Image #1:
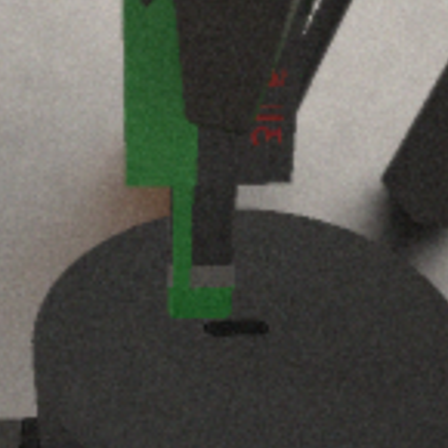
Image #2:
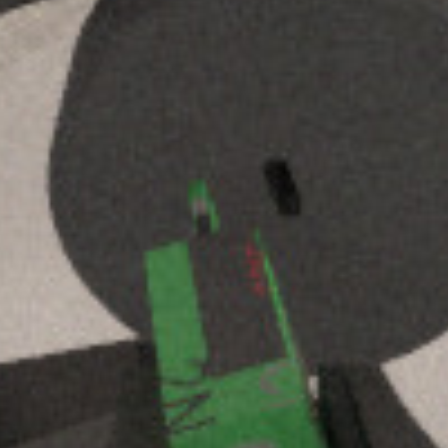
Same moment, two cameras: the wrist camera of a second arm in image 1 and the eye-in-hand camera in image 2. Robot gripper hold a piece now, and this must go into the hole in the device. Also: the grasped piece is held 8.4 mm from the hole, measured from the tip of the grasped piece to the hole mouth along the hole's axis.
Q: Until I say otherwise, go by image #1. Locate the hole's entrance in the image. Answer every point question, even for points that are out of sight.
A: (236, 328)
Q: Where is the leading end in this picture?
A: (199, 314)
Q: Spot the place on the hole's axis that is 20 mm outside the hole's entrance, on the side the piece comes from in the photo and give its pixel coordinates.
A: (248, 190)
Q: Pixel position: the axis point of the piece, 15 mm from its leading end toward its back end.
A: (203, 190)
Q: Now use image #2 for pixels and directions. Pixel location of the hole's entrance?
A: (282, 188)
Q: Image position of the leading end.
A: (204, 206)
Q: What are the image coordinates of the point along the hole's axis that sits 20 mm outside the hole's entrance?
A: (285, 299)
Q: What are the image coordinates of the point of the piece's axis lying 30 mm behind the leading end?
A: (241, 384)
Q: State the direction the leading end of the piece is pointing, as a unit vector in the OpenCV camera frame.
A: [-0.01, -0.49, 0.87]
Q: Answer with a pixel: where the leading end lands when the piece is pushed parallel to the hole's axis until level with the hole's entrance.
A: (206, 164)
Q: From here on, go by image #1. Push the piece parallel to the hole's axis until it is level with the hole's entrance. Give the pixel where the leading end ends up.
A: (196, 368)
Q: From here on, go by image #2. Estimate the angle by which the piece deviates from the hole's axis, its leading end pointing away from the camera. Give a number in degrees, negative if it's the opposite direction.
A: 3
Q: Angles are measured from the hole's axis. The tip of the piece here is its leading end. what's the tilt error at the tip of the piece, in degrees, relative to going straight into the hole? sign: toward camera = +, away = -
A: -3°
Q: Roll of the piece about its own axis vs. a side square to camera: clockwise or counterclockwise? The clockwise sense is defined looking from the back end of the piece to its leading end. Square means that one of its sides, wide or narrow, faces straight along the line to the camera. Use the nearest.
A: Counterclockwise
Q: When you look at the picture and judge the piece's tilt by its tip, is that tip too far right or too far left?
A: The tip is too far left.
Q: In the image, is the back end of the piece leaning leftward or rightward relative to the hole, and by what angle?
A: Rightward, 8°
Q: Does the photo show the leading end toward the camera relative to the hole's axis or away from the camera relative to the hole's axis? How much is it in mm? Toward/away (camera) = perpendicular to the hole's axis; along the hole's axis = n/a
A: Toward, 2.9 mm
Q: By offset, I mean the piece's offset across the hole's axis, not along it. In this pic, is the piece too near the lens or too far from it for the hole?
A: Too near
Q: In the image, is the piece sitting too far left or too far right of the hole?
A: Left
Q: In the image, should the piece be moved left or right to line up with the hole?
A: Right
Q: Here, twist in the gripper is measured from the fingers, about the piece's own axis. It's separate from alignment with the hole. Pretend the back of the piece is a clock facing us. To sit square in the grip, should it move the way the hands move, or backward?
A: It should move the way the hands move, 20°.
